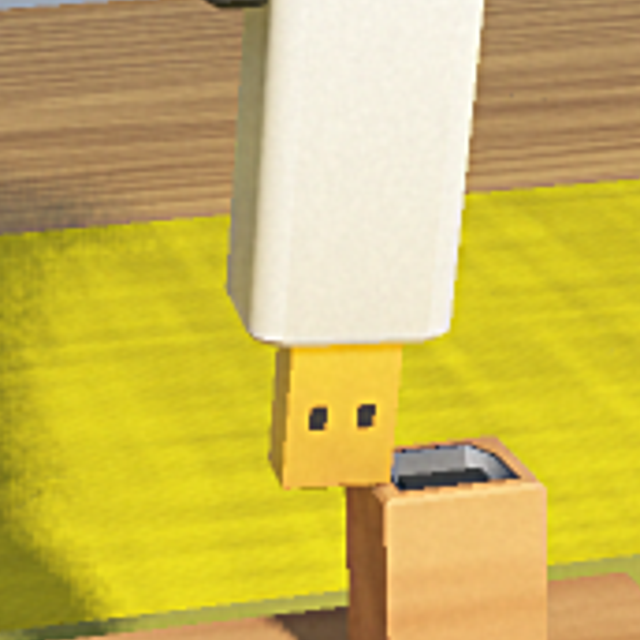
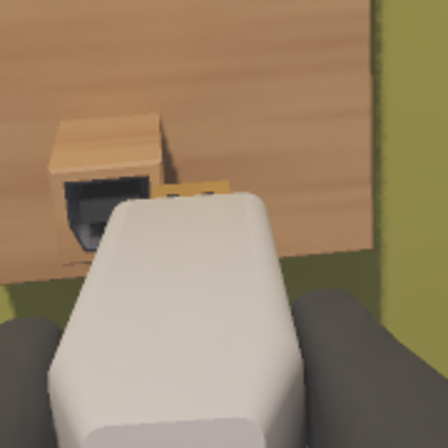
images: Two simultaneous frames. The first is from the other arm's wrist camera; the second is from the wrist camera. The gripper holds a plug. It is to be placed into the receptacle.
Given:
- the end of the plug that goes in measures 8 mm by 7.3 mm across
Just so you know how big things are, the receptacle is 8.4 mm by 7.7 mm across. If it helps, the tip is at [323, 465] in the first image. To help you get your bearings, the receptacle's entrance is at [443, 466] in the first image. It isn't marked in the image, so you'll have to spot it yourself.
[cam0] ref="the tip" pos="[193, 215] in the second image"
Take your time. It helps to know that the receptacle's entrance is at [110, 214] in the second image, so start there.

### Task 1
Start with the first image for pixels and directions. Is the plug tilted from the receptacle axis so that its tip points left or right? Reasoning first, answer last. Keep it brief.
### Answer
Tip at [323, 465]
30 mm back along its center line: [356, 74]
If it were straight, that would be at [312, 57]
The difference has a component of 44.6 px right
At about 14.48 px/mm, that's 44.6 / 14.48 = 3.1 mm
Its back end leans asin(3.1 / 30) = 6° that way, so its tip points left
Answer: left
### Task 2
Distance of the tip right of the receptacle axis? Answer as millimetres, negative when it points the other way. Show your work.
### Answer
Tip at [323, 465], receptacle at [443, 466]
Gap along the axis ≈ 0.9 mm
Pushed straight in, it lands at [323, 476]
Its miss has a component of 119.5 px left
Scale that way ≈ 13.7 px/mm
Offset = 119.5 / 13.7 = 8.7 mm
Answer: -8.7
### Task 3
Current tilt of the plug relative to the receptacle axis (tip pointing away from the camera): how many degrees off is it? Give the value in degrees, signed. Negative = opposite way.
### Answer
7
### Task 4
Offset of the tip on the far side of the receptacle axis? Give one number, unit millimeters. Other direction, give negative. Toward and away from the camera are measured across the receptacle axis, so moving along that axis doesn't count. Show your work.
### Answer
The first image: tip at [323, 465], receptacle at [443, 466]
The second image: tip at [193, 215], receptacle at [110, 214]
Let g be the gap along the axis, d the offset away from the first image's camera, and s the offset to the right in the first image
s ≈ -8.7 mm
In the first image it looks 0.2 mm out along the axis: 0.94 g + 0.34 d + 0.01 s = 0.2
In the second image it looks -0.4 mm out along the axis: 0.41 g + 0.91 d - 0.1 s = -0.4
Solving: g = 1.0 mm, d = -1.8 mm
Answer: -1.8
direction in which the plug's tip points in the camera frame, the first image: [-0.07, 0.91, 0.41]
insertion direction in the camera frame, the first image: [0.03, 0.96, 0.28]
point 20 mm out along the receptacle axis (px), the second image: [103, 309]
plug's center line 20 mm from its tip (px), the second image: [189, 278]
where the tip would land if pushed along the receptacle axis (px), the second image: [193, 212]
